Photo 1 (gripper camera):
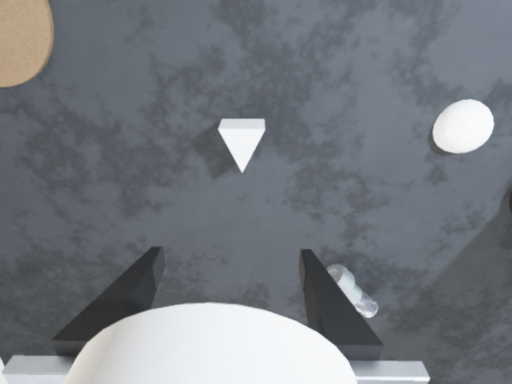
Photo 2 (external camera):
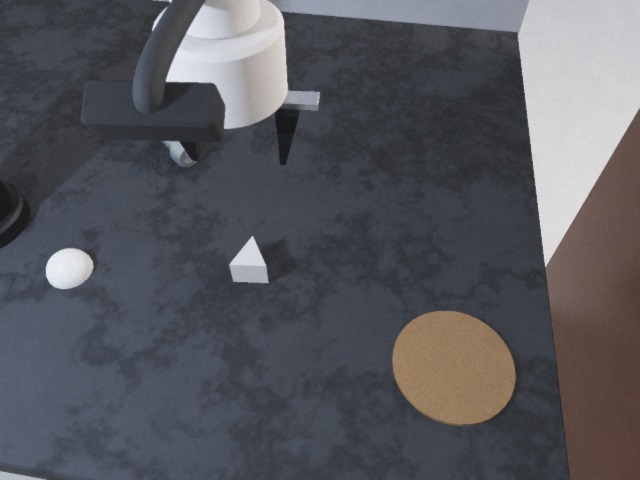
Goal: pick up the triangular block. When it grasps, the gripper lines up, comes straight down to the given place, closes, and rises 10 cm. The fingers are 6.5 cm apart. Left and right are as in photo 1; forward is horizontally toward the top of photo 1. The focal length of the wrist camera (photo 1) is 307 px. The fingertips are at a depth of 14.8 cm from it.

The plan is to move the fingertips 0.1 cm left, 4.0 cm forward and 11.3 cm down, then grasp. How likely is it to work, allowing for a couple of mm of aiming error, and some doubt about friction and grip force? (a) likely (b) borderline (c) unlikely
b

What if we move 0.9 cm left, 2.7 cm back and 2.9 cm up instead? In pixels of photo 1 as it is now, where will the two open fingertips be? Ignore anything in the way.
[135, 347] and [283, 349]

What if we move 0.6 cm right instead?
[176, 256] and [311, 258]

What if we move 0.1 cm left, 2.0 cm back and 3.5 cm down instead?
[183, 244] and [289, 246]

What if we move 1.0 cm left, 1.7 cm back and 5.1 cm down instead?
[173, 225] and [272, 227]

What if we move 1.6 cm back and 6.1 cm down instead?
[191, 216] and [286, 218]

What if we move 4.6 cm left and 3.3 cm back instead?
[86, 304] and [208, 306]

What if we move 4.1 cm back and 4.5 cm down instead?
[190, 259] and [287, 261]

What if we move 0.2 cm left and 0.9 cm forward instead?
[156, 241] and [295, 243]
